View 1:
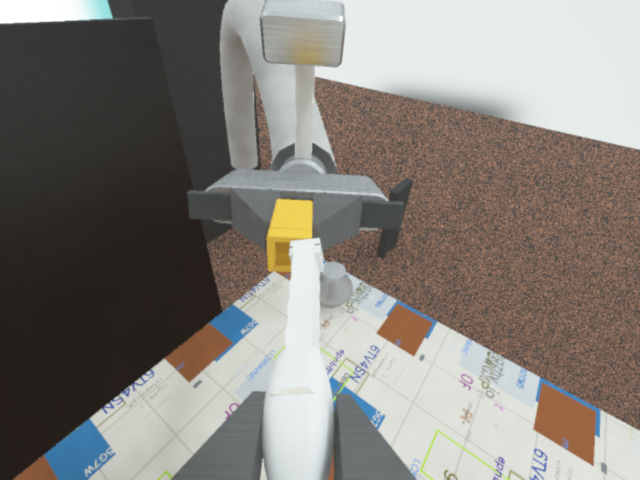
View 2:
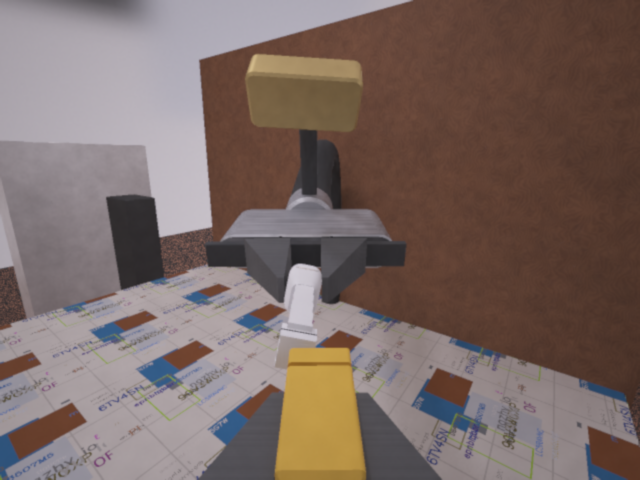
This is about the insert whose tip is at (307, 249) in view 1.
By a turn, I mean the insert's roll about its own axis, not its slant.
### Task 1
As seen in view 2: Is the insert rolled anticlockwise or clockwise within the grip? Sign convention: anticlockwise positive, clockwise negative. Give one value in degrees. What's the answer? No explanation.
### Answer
-11.7

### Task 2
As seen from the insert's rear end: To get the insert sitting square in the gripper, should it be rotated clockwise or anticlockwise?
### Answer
Clockwise
